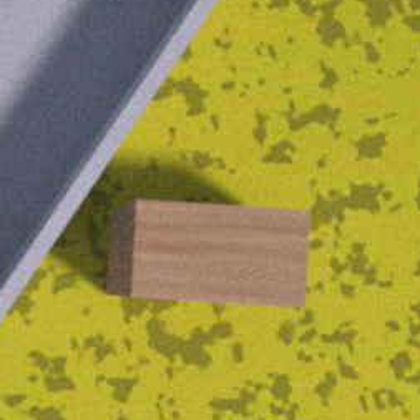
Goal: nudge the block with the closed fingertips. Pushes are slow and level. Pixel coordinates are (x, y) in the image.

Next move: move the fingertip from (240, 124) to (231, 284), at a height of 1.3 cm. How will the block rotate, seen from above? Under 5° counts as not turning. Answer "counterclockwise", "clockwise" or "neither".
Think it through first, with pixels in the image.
In the image, it goes mostly down.
The center of mass is at (201, 255).
The push's line passes right of the center of mass.
Pushing down, right of the center of mass, turns it clockwise.
Answer: clockwise
